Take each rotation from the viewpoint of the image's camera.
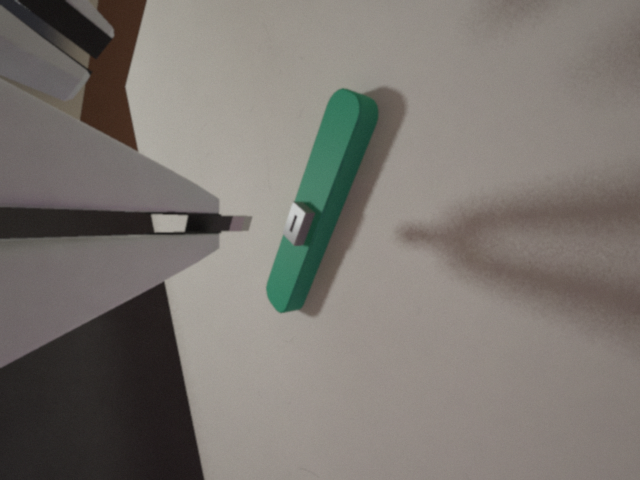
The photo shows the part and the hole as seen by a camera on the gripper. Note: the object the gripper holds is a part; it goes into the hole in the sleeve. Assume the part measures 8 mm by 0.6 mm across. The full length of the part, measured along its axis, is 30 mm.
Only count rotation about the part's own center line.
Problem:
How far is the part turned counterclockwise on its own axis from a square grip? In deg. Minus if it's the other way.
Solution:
-30
